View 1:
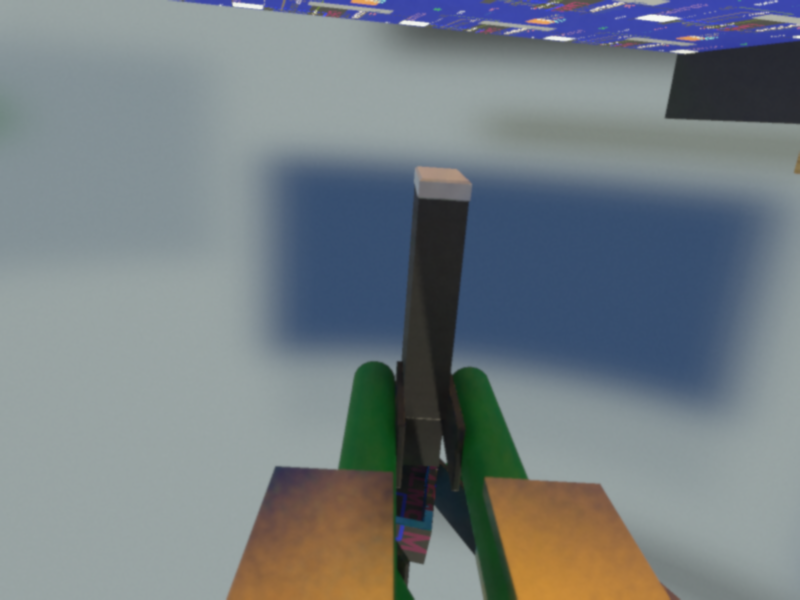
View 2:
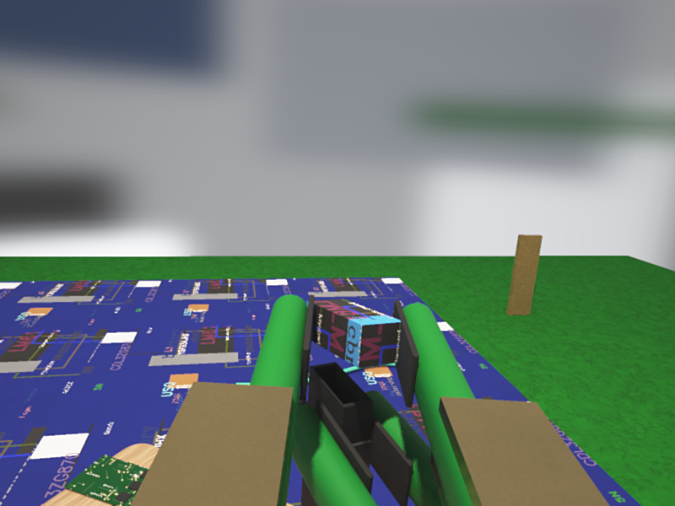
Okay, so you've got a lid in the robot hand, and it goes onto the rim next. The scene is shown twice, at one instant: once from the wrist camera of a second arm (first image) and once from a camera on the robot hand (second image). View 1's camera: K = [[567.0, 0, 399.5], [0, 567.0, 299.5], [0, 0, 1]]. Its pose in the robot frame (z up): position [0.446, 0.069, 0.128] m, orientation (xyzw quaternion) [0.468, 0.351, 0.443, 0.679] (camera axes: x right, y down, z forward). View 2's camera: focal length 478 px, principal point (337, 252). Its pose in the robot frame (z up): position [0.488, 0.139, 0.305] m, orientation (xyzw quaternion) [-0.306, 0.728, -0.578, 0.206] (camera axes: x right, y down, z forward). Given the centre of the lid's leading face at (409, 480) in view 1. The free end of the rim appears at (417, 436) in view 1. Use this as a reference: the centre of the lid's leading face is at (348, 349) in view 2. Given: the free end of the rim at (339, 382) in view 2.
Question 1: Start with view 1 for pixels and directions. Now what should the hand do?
Swing the lid's back end 5° right and 7° toward the camera, pivoting on its leading end. Turn it 6° clockwise, as seen from its back end. Move the lid 0.0012 m right and 0.0027 m away from the camera. Then push it straight on.

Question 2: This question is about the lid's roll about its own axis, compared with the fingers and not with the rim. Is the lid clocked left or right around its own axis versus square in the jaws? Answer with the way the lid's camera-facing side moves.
Left

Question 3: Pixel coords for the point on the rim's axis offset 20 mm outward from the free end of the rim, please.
(412, 492)

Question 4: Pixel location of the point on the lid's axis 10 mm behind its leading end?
(404, 505)

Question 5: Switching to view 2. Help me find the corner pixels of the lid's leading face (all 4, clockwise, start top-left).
(303, 337), (341, 333), (399, 362), (358, 368)

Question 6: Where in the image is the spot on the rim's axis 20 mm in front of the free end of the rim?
(343, 329)

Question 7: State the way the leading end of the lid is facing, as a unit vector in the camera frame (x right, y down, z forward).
[-0.08, 0.99, 0.10]

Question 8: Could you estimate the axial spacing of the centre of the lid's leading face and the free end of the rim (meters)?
0.0138

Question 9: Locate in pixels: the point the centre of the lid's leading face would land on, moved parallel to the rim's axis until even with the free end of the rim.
(346, 385)

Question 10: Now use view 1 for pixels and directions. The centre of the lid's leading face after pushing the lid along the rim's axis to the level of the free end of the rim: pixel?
(413, 441)
